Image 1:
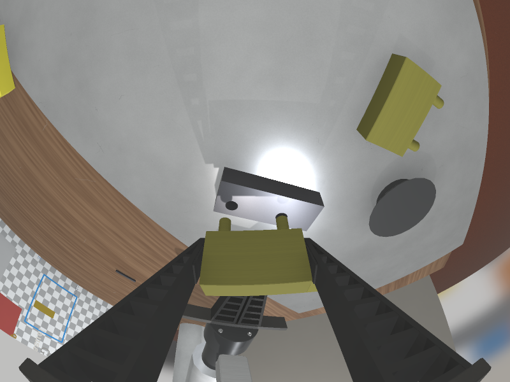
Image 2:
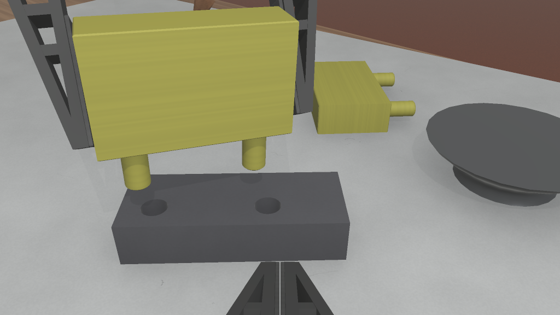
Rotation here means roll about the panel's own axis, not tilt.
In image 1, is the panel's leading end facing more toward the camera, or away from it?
away

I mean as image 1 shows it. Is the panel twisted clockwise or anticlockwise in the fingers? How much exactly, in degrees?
1° anticlockwise

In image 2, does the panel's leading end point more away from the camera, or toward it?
away

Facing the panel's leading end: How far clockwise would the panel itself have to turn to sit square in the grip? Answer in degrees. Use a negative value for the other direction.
-1

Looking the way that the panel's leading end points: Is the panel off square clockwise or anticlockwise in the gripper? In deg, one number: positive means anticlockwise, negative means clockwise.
1
